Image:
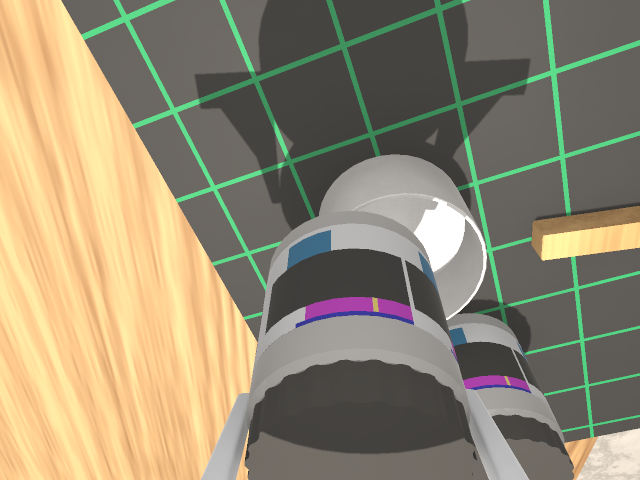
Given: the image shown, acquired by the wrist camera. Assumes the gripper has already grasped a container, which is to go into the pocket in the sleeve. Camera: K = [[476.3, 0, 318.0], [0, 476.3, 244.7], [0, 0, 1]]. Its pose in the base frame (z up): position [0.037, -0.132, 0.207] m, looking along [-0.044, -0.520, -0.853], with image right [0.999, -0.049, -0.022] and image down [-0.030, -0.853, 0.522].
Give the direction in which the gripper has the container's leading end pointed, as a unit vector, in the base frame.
[0.00, 0.08, -1.00]

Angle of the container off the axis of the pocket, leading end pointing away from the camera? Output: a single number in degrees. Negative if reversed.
-5

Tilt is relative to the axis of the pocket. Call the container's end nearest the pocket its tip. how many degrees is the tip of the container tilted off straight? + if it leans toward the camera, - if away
+5°

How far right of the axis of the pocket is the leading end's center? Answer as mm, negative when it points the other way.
-20.9

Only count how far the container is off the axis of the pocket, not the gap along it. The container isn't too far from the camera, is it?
No, it isn't.

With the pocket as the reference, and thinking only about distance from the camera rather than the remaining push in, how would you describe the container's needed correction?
Further from the camera

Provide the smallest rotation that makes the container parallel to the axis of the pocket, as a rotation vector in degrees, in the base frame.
[-5, 0, 0]

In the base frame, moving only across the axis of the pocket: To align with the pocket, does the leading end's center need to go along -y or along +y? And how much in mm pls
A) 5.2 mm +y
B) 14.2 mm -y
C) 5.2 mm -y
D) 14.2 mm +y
C

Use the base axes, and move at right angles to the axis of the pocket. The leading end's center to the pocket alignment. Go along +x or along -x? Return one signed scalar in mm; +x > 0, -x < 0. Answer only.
21.8

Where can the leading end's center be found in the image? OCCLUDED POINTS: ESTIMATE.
(349, 276)

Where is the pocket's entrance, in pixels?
(400, 270)

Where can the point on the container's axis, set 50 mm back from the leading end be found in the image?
(354, 378)

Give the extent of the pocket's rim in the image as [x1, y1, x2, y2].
[319, 197, 483, 332]

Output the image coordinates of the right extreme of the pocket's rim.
(483, 259)

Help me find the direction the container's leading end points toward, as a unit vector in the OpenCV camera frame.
[0.02, -0.59, 0.81]

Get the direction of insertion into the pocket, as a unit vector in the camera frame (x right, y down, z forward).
[0.02, -0.52, 0.85]

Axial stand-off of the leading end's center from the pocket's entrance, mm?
10.2 mm

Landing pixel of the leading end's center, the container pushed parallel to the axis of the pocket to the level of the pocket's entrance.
(348, 261)
